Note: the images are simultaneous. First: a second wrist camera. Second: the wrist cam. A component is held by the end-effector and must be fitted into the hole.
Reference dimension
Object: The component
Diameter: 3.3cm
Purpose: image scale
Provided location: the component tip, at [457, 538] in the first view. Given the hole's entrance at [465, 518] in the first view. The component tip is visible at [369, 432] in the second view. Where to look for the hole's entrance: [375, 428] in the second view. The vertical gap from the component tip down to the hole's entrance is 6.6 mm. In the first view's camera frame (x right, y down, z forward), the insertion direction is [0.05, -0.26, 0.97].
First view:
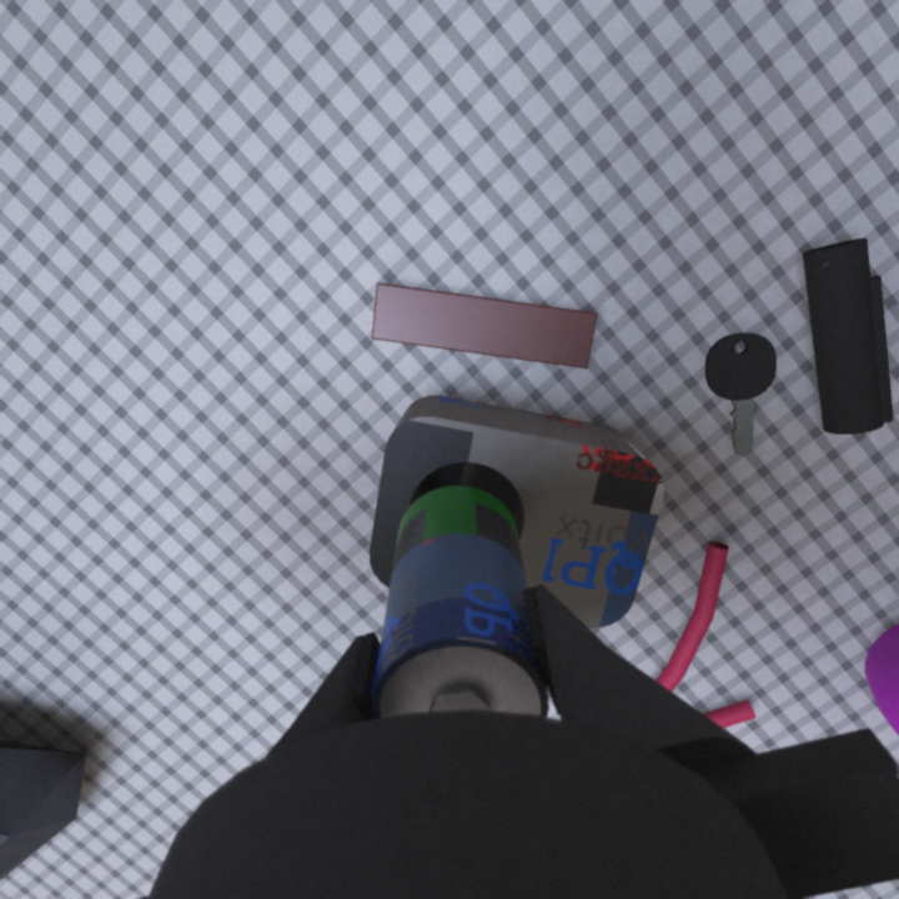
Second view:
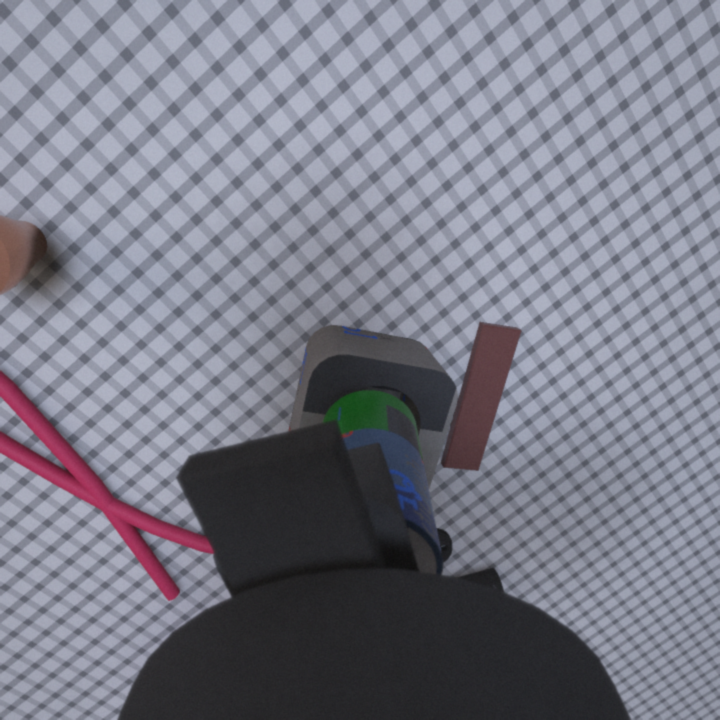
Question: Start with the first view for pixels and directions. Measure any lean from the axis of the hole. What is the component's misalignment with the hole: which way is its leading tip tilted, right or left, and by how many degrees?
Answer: Left, 3.1 degrees
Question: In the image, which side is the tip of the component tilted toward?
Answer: Left
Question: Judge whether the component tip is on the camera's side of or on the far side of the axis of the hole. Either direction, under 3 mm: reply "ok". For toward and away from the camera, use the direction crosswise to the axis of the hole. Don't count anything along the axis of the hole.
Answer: Far side
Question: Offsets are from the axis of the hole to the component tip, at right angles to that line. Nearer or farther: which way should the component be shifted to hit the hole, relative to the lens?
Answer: Nearer
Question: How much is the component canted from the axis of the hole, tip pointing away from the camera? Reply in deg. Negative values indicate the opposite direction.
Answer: -7.7
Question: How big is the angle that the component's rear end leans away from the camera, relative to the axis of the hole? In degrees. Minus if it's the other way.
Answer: 7.7
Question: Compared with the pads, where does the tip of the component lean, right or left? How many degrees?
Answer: 0.0°
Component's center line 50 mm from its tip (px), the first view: [459, 667]
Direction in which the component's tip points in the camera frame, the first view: [0.01, -0.39, 0.92]
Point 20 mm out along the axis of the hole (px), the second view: [385, 457]
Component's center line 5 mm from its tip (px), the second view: [369, 440]
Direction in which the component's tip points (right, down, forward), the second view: [0.01, -0.39, 0.92]
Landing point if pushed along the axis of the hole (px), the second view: [366, 423]
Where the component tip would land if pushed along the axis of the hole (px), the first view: [458, 529]
